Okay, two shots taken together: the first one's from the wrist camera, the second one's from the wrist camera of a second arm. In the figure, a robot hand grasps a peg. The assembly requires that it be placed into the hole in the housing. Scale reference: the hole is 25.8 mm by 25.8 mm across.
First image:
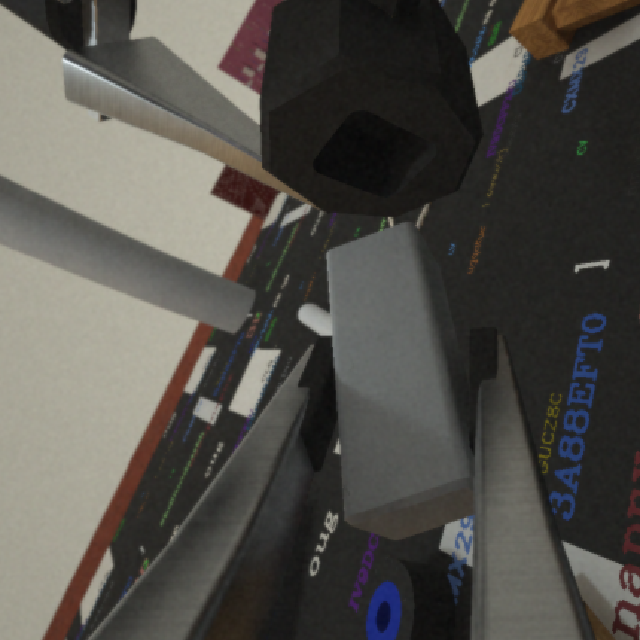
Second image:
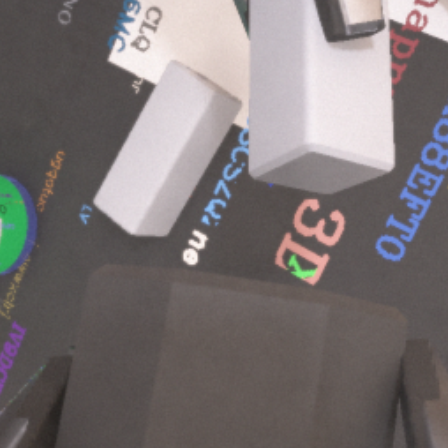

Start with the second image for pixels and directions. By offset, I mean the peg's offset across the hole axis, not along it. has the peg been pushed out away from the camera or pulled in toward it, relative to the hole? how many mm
pushed out away from the camera, 3.8 mm

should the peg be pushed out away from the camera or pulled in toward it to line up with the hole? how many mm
pulled in toward the camera, 3.8 mm

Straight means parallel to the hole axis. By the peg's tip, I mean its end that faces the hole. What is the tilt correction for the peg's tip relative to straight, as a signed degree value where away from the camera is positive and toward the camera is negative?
+3°

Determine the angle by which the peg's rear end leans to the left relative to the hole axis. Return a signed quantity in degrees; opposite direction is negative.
9

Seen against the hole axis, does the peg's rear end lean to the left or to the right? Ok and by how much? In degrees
Left, 9°

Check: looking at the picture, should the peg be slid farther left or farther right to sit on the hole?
Farther left

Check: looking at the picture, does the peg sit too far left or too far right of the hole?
Too far right

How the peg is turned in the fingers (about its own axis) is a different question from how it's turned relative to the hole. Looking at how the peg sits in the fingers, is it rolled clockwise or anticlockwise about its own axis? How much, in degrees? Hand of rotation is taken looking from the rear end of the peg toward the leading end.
Anticlockwise, 11°

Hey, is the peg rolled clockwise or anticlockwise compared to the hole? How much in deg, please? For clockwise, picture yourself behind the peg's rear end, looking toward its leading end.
Clockwise, 36°

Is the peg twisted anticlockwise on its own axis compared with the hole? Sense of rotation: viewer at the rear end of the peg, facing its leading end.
No

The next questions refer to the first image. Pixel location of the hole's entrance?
(375, 158)

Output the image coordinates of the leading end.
(385, 258)

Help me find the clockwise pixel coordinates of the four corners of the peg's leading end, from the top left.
(329, 249), (409, 220), (435, 267), (365, 292)

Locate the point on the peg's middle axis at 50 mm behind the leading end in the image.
(418, 453)

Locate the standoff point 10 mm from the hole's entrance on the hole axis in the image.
(376, 187)

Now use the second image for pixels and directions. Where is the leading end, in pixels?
(320, 175)

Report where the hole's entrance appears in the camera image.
(257, 290)

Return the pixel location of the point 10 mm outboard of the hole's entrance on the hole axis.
(265, 240)

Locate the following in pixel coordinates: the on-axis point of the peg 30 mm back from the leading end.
(318, 41)

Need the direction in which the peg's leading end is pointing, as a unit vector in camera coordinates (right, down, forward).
[0.02, 0.98, -0.18]

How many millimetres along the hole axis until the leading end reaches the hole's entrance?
25.6 mm

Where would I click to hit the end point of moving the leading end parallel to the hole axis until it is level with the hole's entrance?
(302, 298)

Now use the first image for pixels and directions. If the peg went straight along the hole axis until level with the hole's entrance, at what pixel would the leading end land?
(382, 182)

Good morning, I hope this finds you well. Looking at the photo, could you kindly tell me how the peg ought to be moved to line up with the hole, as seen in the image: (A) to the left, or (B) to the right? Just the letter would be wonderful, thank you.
A
